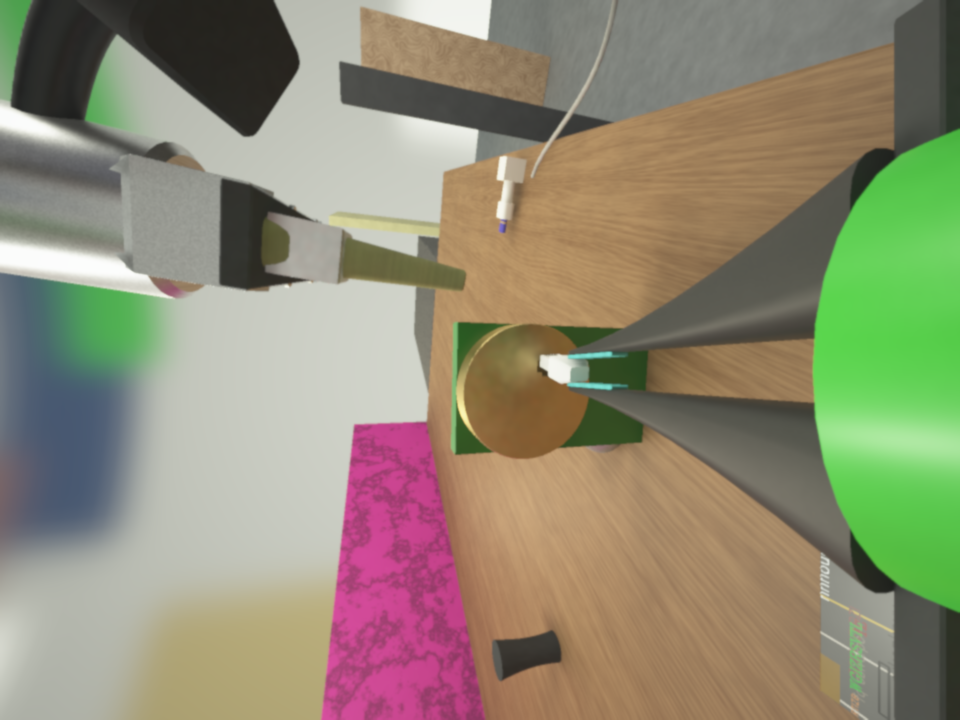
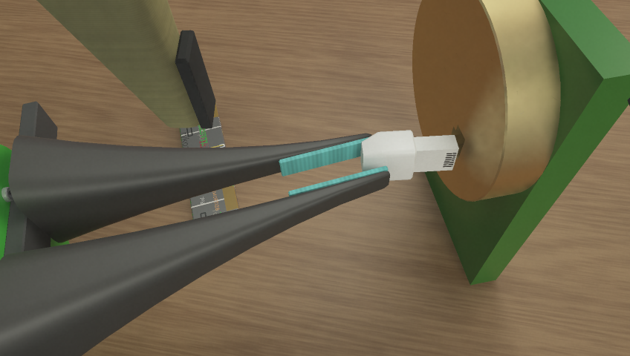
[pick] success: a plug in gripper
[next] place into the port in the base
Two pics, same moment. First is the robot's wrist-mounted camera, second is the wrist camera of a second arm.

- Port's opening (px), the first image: x=546, y=366
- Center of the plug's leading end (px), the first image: x=549, y=360
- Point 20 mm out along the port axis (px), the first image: x=563, y=369
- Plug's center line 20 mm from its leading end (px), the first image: x=566, y=368
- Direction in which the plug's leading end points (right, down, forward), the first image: [-0.26, -0.24, 0.93]
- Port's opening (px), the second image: x=457, y=142
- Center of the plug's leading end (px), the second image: x=453, y=152
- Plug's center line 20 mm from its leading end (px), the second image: x=397, y=155
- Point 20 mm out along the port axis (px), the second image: x=404, y=152
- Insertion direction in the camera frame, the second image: [0.98, -0.18, 0.07]
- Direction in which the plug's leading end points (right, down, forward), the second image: [1.00, -0.06, -0.02]
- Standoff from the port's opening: 3 mm
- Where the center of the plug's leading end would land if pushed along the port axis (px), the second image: x=461, y=151
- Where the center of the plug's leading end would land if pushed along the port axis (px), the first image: x=547, y=359
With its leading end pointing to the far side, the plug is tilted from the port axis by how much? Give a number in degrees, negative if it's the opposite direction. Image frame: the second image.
-4.9
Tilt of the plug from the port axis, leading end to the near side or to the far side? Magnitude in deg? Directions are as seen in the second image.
Near side, 4.9°
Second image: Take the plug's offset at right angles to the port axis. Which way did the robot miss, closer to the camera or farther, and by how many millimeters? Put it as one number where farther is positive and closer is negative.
-2 mm
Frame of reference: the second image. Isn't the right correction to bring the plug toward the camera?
No
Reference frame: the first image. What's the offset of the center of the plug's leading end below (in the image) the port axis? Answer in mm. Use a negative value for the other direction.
-4
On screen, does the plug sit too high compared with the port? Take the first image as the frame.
Yes
